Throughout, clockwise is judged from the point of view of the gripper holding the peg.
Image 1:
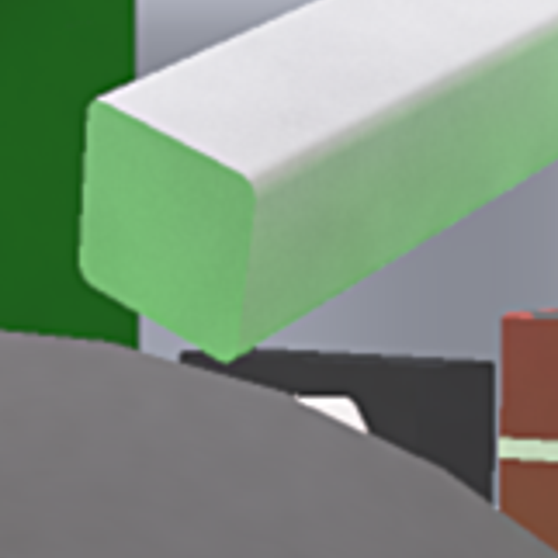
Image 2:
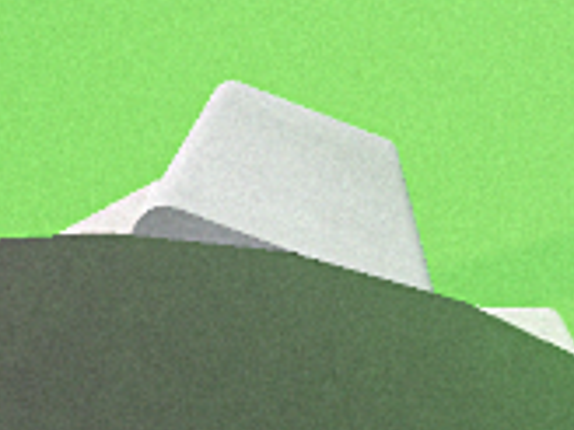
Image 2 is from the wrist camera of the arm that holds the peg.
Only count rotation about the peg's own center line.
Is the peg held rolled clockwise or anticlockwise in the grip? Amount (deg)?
clockwise, 20 deg
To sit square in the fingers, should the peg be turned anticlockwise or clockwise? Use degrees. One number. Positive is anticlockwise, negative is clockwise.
20
